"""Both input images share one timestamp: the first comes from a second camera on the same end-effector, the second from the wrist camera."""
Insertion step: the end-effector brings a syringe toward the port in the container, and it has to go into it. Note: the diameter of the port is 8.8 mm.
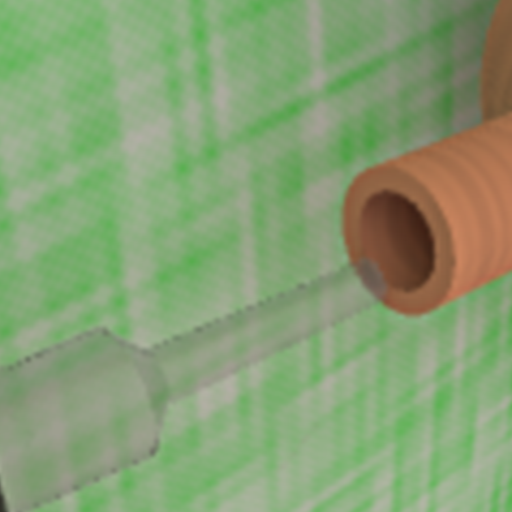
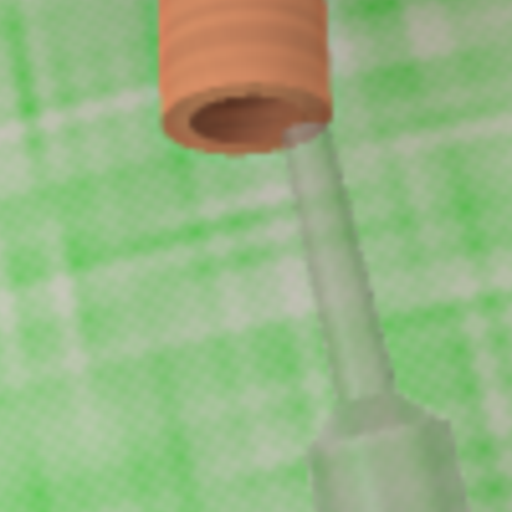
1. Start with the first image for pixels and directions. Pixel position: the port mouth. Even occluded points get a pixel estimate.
(396, 241)
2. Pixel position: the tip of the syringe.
(373, 279)
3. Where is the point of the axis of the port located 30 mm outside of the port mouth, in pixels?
(112, 361)
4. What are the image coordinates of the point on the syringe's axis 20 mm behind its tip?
(173, 369)
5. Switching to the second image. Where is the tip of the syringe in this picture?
(305, 130)
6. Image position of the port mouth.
(246, 120)
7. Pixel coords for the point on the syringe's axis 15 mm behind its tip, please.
(347, 314)
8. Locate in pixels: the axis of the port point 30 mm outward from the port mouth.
(264, 501)
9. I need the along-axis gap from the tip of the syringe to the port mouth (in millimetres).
0.5
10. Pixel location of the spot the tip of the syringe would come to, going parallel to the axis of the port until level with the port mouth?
(304, 124)
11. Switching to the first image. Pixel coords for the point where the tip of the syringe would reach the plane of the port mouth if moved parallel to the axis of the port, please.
(377, 277)
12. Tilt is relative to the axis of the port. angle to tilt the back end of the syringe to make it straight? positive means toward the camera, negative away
+13°
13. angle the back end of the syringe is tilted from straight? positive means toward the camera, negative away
-13°
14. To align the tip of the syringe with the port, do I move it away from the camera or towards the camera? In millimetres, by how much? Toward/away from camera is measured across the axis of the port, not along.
4.1 mm towards
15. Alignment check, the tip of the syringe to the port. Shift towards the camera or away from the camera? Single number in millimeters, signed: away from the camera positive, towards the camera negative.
-4.1
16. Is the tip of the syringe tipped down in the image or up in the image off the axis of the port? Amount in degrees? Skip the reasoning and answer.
1 degree up
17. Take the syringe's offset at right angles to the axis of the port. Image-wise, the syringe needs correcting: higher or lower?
Higher
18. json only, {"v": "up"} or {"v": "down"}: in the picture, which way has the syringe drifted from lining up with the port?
{"v": "down"}
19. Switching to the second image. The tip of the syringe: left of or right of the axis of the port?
Right
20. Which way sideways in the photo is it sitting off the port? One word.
right
